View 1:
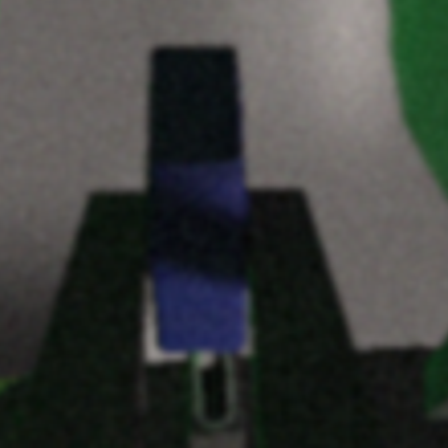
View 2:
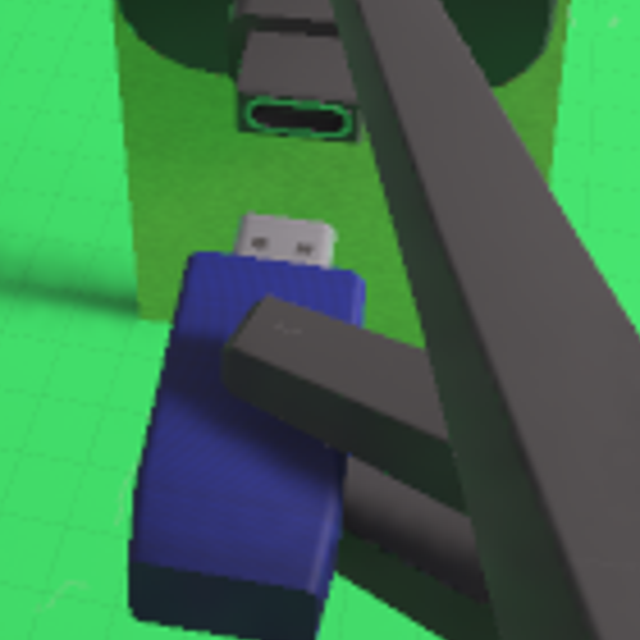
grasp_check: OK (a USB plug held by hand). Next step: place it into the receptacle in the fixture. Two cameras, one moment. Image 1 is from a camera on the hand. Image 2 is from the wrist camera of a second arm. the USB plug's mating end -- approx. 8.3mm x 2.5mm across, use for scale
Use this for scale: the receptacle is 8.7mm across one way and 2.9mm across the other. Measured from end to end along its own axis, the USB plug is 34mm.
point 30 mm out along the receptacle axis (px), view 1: (214, 211)
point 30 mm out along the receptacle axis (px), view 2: (247, 398)
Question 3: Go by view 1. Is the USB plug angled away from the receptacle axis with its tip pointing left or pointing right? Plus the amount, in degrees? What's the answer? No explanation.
1° right
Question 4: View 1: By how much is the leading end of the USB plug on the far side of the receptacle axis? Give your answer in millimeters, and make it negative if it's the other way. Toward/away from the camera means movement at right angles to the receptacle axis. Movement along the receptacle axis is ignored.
-0.6
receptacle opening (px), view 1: (214, 385)
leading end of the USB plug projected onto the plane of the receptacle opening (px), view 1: (202, 391)
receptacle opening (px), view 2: (298, 118)
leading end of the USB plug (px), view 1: (201, 330)
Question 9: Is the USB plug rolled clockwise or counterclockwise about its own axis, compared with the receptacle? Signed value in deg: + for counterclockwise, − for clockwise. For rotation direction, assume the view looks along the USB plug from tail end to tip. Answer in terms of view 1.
-2
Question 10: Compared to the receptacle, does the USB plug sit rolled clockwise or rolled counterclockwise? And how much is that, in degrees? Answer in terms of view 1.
2° clockwise
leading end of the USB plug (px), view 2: (286, 226)
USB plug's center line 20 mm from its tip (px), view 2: (251, 431)
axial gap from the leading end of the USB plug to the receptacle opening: 11.7 mm
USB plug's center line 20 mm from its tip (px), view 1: (197, 205)
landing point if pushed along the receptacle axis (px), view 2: (303, 128)
